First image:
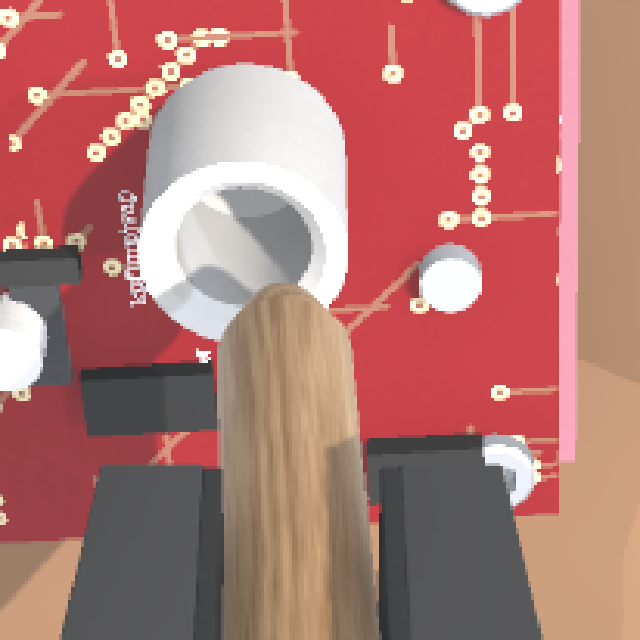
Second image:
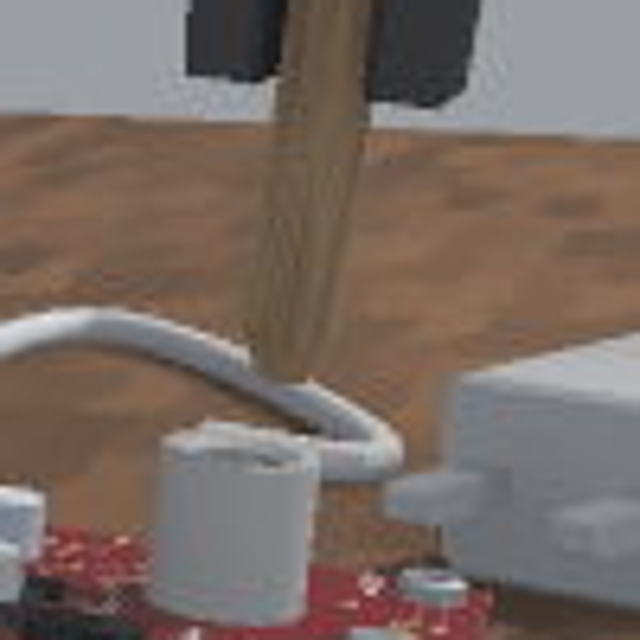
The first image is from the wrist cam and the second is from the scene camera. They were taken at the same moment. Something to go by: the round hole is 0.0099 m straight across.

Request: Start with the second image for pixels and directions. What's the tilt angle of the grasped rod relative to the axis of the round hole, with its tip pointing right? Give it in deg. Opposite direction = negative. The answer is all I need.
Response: -2.1
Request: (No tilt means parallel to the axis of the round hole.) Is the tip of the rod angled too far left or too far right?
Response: Too far left
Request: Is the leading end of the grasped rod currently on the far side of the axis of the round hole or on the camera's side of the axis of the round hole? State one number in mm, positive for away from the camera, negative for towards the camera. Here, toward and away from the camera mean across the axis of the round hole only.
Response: -0.6
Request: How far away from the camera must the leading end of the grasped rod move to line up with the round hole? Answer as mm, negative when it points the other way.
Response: 0.6
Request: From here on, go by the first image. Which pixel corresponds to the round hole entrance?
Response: (243, 255)
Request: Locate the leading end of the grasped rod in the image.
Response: (282, 312)
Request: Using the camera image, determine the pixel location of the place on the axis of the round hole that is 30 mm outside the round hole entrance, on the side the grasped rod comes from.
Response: (234, 506)
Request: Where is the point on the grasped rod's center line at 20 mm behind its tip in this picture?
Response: (291, 482)
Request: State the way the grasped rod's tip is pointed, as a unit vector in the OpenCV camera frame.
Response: [-0.04, -0.64, 0.77]
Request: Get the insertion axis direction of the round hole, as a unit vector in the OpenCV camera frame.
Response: [0.00, -0.64, 0.77]
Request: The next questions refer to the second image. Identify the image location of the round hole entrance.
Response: (241, 450)
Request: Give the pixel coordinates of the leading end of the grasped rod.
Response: (279, 378)
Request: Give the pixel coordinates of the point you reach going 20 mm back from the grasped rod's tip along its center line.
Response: (312, 171)
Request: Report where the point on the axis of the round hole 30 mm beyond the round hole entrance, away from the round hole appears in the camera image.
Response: (278, 137)
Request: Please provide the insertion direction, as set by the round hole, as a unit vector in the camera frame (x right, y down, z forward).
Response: [-0.11, 0.99, 0.11]
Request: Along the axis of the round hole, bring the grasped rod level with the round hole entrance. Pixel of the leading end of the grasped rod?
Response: (270, 455)
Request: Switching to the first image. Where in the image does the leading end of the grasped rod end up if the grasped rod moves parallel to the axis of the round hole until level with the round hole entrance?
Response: (282, 257)
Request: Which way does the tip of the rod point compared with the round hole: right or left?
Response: Left
